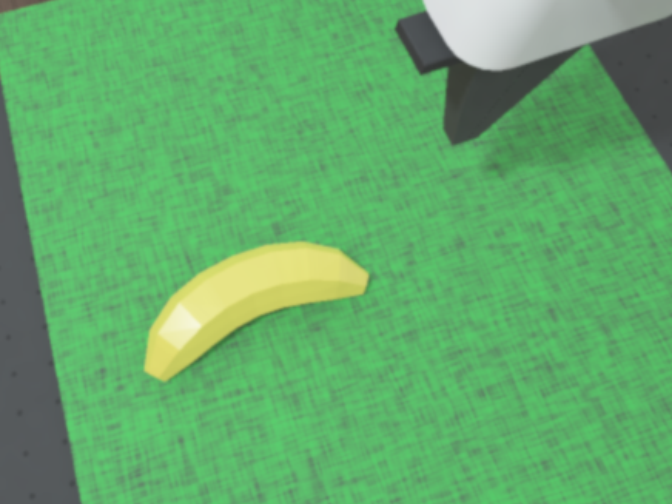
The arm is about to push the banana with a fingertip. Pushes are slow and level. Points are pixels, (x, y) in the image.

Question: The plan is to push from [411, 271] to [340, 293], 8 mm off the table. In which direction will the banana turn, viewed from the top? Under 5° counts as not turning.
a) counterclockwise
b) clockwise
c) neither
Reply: c
